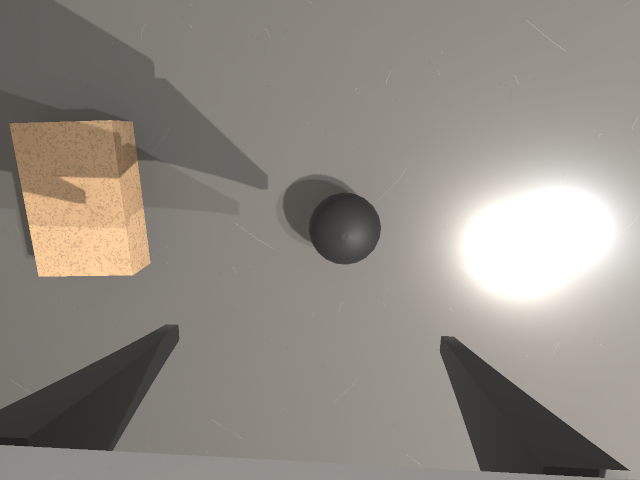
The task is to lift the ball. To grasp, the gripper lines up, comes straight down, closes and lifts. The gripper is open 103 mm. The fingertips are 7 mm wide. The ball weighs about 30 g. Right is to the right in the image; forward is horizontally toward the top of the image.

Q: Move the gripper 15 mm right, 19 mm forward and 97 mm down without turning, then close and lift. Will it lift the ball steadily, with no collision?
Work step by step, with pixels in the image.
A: Open fingertips: (258, 232) and (430, 238)
Their height above the table: 40 mm
Way in: clear.
The fingers overlap it by 5 mm from their tips.
They meet a corner or a slope.
That's too steep for friction to hold.
Answer: No

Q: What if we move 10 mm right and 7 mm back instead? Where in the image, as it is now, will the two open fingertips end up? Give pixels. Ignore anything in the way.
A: (205, 348) and (466, 360)

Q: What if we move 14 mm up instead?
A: (165, 348) and (448, 361)

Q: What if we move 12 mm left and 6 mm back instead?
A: (150, 345) and (407, 356)

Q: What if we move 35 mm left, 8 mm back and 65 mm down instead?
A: (159, 291) and (346, 298)
